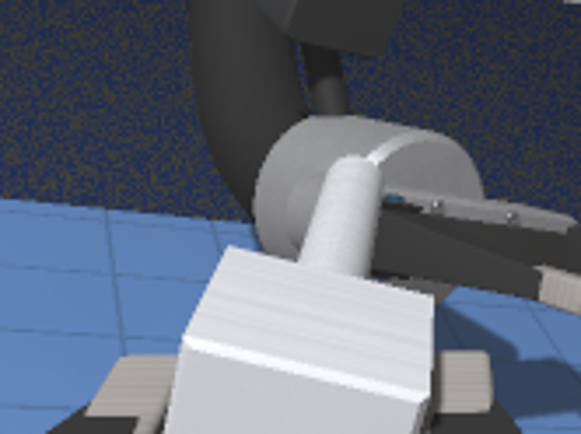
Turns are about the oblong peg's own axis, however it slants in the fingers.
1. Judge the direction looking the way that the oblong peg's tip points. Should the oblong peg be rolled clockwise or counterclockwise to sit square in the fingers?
Counterclockwise
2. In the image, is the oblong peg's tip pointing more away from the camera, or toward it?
Away
